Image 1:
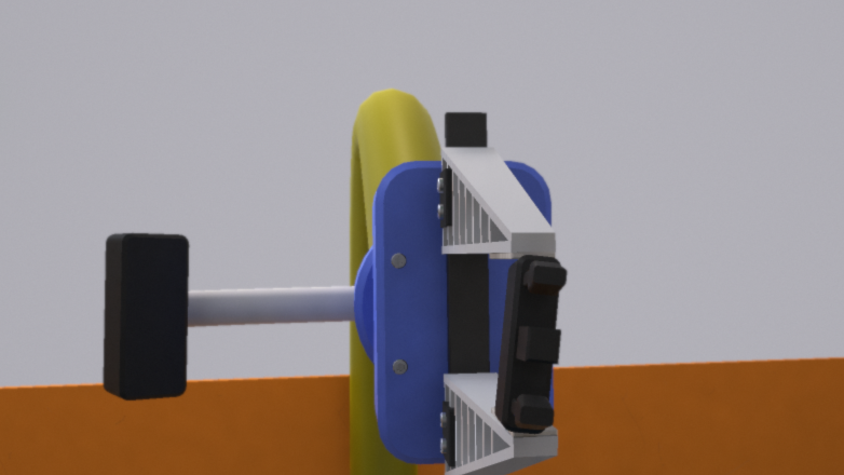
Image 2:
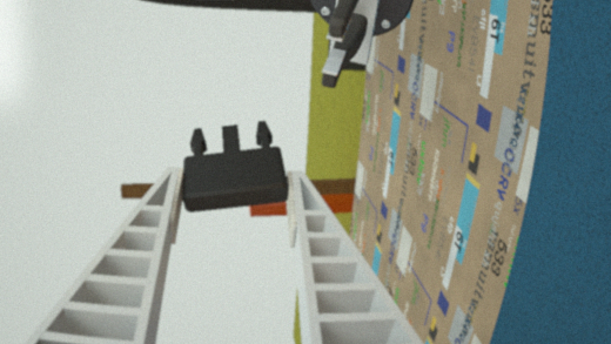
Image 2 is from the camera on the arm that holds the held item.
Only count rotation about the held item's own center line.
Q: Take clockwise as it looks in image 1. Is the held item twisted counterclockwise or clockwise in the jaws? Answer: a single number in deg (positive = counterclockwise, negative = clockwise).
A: -7
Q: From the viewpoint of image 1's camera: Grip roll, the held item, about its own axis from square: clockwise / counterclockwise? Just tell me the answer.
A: Clockwise
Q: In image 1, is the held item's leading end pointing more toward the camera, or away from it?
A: Toward
